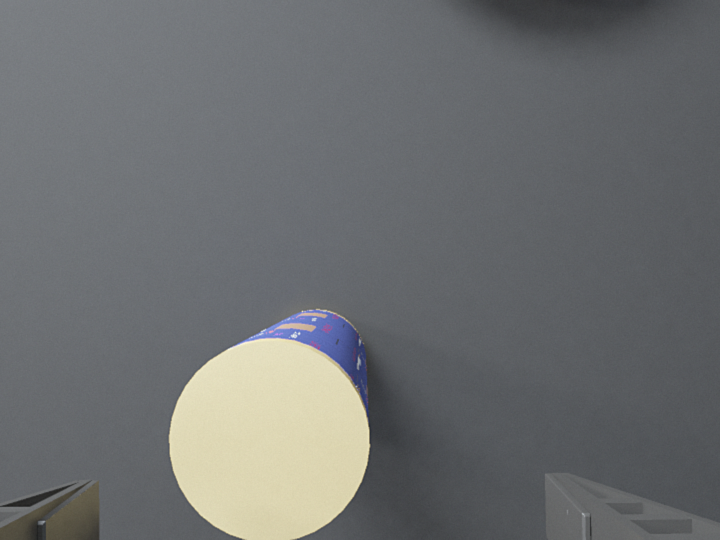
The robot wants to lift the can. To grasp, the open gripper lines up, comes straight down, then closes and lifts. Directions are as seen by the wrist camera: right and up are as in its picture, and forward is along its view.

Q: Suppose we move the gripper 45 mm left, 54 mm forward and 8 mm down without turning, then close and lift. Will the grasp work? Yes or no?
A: No

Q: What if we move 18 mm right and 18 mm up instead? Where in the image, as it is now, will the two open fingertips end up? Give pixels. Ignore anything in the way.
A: (180, 431) and (626, 424)

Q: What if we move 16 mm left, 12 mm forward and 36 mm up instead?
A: (60, 345) and (462, 338)

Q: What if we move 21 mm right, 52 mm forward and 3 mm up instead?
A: (245, 426) and (548, 421)

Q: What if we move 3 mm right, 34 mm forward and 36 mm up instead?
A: (172, 332) and (512, 327)

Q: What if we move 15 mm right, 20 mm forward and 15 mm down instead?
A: (194, 531) and (572, 525)

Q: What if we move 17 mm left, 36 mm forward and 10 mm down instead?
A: (108, 486) and (444, 481)
